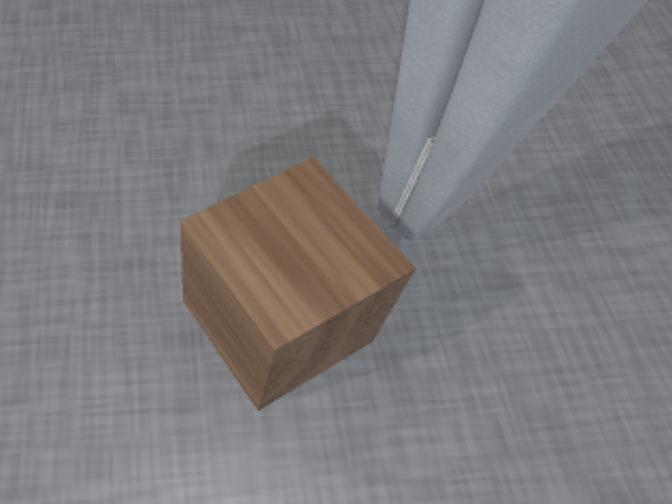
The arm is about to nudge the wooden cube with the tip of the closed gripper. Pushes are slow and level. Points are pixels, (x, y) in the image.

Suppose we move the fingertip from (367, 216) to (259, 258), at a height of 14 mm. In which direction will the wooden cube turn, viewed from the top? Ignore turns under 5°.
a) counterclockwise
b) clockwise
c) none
a

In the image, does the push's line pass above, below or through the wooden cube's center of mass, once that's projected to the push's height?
Above it

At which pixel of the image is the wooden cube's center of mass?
(284, 286)

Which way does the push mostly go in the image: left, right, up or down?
left
